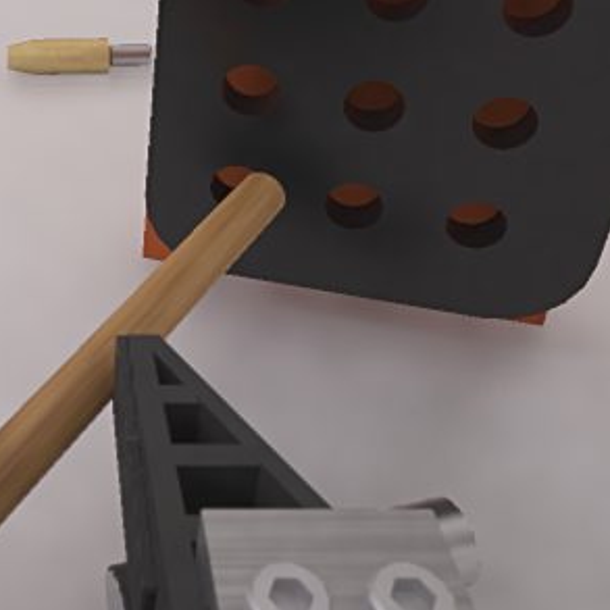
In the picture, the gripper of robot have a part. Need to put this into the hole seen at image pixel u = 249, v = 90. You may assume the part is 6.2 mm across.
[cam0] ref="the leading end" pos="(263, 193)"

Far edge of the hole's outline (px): (246, 115)
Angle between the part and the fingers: 37°
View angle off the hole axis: 28°
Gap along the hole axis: 11.3 mm
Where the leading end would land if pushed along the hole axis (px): (269, 150)
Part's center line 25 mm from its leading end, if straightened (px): (248, 314)
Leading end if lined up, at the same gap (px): (243, 130)
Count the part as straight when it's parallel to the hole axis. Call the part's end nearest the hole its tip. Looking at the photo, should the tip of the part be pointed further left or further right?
It should be pointed further left.
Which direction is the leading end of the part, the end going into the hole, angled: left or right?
right
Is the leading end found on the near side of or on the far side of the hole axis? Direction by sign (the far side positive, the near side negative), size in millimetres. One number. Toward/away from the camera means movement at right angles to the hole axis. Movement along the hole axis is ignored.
+9.2
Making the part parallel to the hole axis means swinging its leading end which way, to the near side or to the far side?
Far side
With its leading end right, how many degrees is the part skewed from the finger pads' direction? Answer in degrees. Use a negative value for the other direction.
+37
